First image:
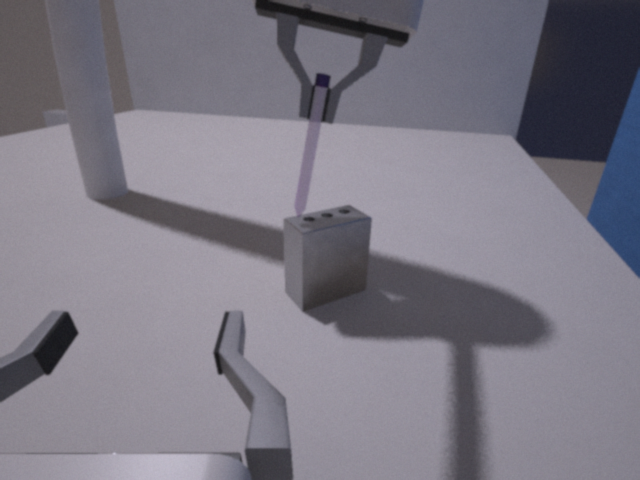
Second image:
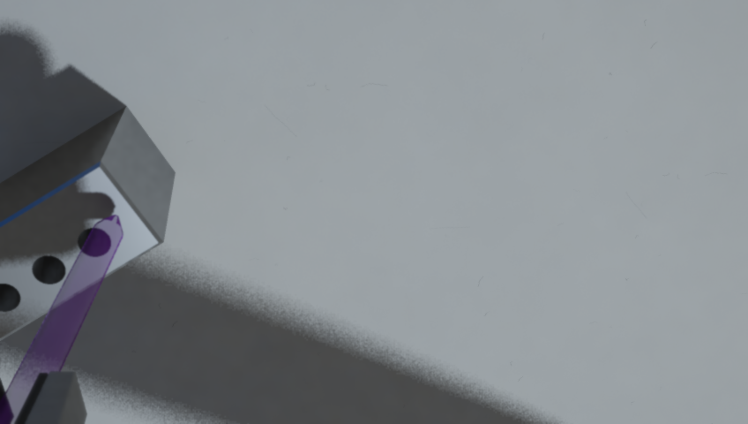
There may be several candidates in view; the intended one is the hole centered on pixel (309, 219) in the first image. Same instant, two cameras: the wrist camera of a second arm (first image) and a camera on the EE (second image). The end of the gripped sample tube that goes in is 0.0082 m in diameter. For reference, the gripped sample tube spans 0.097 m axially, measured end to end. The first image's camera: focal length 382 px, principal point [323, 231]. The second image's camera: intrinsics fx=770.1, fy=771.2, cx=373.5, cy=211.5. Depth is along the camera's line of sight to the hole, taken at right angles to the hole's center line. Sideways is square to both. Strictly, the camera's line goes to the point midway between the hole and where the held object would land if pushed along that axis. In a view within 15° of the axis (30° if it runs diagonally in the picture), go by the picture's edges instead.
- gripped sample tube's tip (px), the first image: [298, 216]
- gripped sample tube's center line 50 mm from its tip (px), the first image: [310, 146]
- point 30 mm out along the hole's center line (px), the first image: [309, 180]
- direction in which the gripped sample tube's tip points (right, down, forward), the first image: [-0.19, 0.95, 0.24]
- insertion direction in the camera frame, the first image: [-0.02, 0.90, 0.43]
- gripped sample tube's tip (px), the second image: [115, 217]
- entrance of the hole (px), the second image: [94, 242]
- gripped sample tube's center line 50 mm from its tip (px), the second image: [55, 337]
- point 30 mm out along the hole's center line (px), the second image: [77, 288]
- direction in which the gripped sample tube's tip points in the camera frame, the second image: [-0.01, -0.54, 0.84]
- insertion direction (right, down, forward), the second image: [-0.18, -0.36, 0.91]
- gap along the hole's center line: 0.0061 m
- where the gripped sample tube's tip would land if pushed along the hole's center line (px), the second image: [118, 209]
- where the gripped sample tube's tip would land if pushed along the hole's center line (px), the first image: [298, 224]
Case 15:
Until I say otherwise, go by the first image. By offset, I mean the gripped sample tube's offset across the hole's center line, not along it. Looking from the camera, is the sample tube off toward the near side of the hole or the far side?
Near side
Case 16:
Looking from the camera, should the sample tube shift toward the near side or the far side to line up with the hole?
Far side
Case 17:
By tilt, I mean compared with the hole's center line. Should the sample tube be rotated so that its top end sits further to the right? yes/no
no
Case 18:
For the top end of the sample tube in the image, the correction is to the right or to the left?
left
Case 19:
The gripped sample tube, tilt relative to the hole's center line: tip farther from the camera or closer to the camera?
closer
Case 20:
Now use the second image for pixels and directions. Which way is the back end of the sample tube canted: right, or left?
It's canted left.
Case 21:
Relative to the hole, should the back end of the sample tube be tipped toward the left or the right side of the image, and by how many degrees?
Toward the right side, 4 degrees
